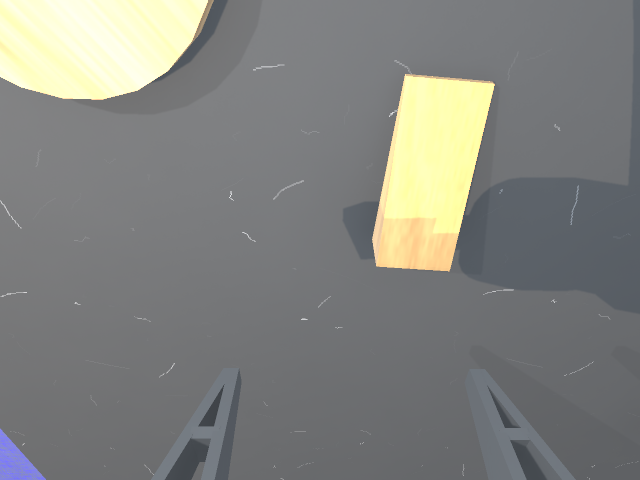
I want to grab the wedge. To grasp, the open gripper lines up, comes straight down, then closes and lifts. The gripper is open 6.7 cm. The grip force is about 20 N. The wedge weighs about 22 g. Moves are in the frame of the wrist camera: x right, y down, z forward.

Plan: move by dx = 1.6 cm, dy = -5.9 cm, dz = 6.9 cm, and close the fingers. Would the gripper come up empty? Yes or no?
Yes

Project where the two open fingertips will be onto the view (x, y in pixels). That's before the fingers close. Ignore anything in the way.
(302, 198) and (449, 199)
